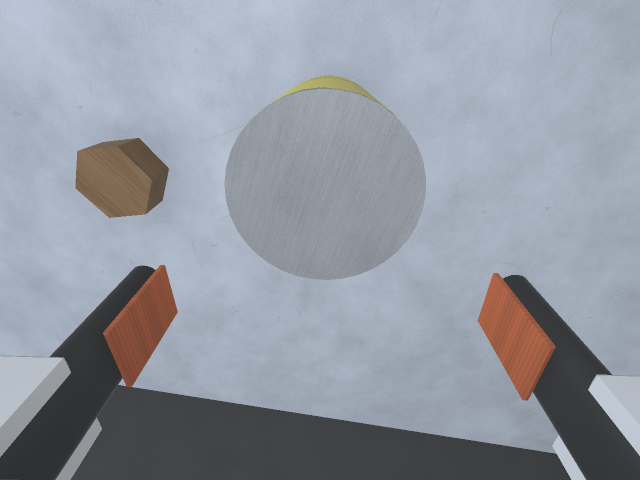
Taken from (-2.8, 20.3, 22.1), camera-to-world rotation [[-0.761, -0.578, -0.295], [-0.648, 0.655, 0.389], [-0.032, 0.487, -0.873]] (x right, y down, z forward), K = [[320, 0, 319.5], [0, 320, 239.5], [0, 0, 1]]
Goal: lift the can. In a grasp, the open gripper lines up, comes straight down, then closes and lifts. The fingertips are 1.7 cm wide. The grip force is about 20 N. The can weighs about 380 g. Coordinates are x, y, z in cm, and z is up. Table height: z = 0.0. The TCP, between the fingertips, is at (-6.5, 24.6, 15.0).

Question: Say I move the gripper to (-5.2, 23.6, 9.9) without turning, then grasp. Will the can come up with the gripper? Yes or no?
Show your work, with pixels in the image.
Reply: Open fingertips: (212, 175) and (432, 179)
Their height above the table: 9.9 cm
Way in: clear.
The fingers overlap it by 1.1 cm from their tips.
Width at the pads: 7.3 cm
Once gripped, the pads press on it head-on.
Weight: about 380 g
Center of mass: (326, 159), 0.4 cm horizontally from the middle of where it's gripped
The pads can hold that.
Answer: Yes

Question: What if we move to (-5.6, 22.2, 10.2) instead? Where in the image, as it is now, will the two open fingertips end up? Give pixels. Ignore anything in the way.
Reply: (238, 159) and (471, 163)

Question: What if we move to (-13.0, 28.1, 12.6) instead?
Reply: (288, 378) and (483, 384)
